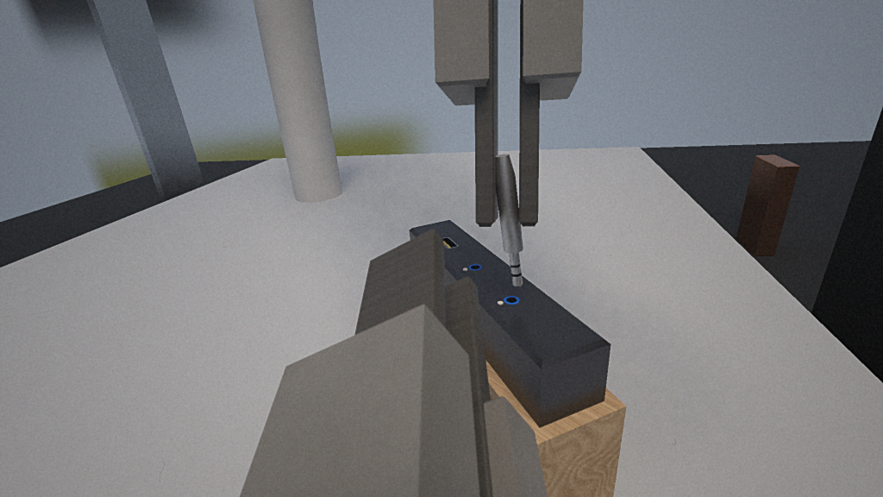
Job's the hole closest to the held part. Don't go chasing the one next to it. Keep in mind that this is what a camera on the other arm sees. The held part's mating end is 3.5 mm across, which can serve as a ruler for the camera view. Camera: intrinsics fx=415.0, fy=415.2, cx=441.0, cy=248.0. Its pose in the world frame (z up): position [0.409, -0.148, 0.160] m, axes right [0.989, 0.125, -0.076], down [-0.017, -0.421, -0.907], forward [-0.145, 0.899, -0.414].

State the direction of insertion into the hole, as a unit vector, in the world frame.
[0.00, 0.00, -1.00]
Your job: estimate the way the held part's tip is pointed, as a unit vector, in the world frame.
[0.10, -0.05, -0.99]
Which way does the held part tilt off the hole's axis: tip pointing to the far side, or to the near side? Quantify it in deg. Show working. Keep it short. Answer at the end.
If it were straight, the held part would be seen about 60° from end-on
It's seen about 63° from end-on
Its top leans 63 - 60 = 3° to the far side, so its tip points to the near side
Answer: Near side, 3 deg
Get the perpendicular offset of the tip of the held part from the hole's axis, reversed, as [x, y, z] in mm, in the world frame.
[-2.2, 2.1, 0.0]
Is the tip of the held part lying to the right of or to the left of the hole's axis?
Right
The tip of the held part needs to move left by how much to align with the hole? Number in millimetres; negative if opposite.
2.3
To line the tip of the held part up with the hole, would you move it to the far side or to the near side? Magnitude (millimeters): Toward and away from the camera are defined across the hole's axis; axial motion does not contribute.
Far side, 2.0 mm
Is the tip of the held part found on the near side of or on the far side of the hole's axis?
Near side
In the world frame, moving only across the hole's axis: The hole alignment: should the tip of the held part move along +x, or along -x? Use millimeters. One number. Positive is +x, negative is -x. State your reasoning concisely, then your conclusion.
Move right ≈ -2.3 mm, along [1.00, -0.03, 0.00]
Move to the far side ≈ 2.0 mm, along [0.03, 1.00, 0.00]
x: -2.3 × 1.0 + 2.0 × 0.03 = -2.2 mm
Answer: -2.2
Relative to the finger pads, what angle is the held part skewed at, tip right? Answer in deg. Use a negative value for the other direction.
6
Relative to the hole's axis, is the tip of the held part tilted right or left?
Right
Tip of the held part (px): [517, 285]
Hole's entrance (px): [511, 300]
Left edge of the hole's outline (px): [506, 300]
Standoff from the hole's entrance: 7.6 mm
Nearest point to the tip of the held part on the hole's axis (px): [511, 282]
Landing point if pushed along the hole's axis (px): [517, 303]
